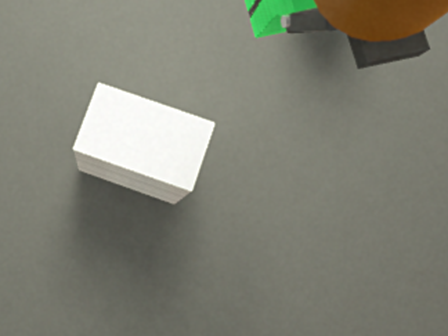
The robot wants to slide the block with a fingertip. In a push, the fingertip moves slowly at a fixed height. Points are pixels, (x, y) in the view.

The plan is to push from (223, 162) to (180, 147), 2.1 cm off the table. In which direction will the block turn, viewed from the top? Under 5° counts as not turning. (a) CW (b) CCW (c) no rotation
b
